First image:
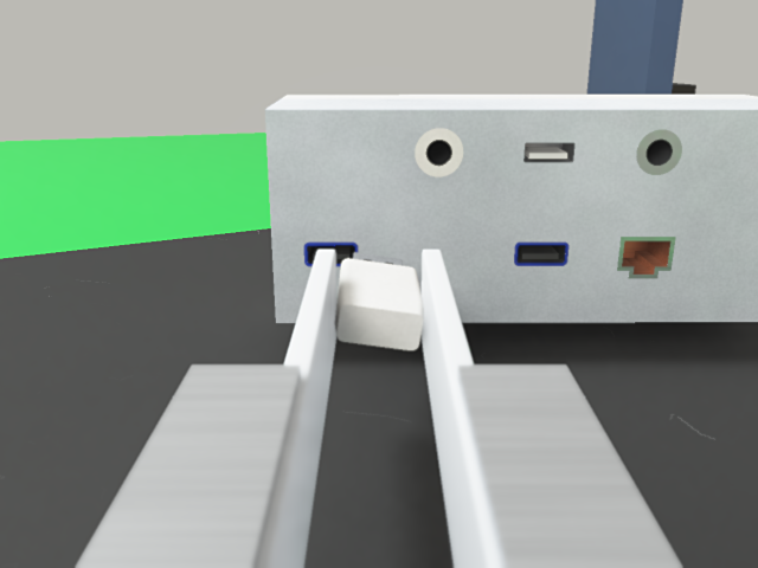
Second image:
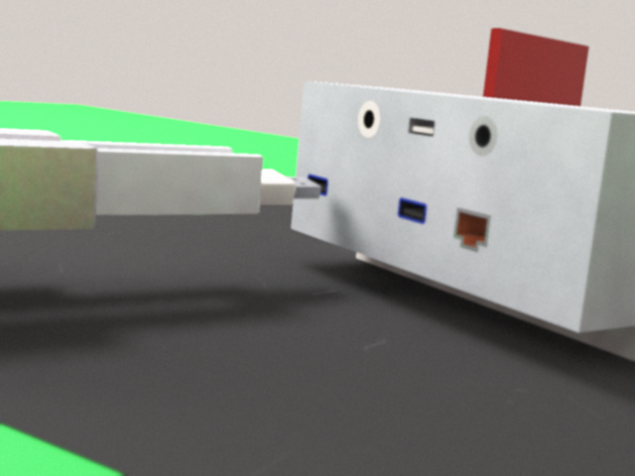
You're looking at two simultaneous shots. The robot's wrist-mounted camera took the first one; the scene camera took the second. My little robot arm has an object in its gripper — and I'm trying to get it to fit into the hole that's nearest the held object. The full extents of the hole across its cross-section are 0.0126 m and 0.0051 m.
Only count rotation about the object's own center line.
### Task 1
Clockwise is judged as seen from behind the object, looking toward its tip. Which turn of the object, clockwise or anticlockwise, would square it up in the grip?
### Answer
anticlockwise
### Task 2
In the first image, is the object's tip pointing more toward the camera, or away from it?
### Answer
away
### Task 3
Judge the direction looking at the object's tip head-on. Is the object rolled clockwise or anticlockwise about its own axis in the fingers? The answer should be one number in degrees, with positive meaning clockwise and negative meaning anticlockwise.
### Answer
-9
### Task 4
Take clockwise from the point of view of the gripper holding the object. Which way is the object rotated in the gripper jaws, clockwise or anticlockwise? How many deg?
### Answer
9 deg clockwise
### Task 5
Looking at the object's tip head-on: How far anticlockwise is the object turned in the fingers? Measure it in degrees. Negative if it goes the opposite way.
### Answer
9
